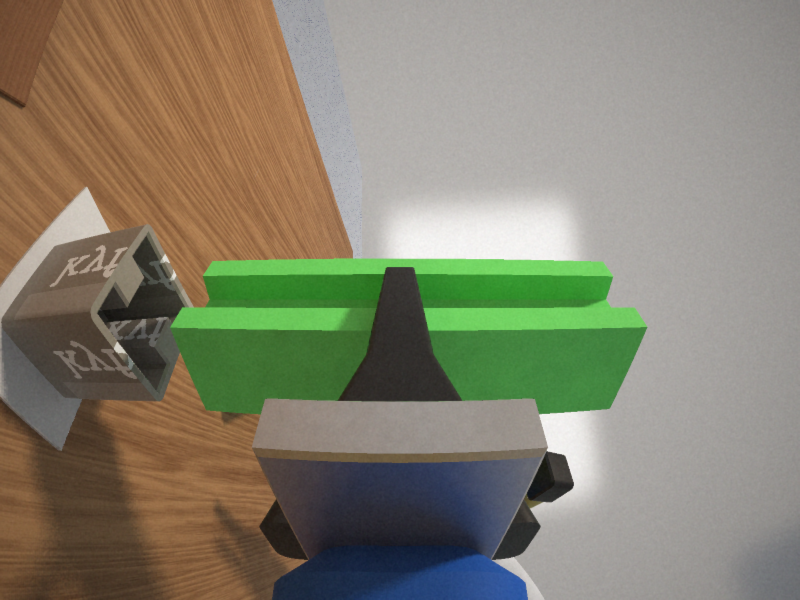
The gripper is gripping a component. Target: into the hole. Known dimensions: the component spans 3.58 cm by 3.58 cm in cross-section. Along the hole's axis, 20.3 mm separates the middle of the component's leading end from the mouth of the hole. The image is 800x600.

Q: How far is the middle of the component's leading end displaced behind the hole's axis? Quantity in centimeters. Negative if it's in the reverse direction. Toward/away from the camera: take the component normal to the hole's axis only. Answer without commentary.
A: +0.43
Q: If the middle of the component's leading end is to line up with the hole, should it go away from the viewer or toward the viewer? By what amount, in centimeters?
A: 0.43 cm toward
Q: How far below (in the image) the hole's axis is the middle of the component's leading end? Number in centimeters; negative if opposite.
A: +0.91
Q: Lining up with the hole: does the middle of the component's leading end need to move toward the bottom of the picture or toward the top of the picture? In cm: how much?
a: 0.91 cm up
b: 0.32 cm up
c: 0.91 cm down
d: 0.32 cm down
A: a
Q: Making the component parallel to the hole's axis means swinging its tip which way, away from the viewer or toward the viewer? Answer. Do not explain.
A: Away
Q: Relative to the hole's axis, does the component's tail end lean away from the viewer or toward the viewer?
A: Away
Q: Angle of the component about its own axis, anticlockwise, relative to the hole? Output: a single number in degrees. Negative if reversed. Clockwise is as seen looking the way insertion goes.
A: -8
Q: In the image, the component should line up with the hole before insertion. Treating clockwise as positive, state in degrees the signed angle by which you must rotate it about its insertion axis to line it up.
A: -8°
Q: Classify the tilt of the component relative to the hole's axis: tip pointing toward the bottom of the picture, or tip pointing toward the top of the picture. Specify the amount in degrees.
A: 5 deg up
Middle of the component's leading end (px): [207, 334]
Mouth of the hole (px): [150, 312]
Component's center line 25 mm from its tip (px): [277, 336]
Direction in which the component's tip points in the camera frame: [-1.00, 0.00, 0.00]
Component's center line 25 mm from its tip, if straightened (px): [275, 330]
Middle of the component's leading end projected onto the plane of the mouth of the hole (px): [159, 337]
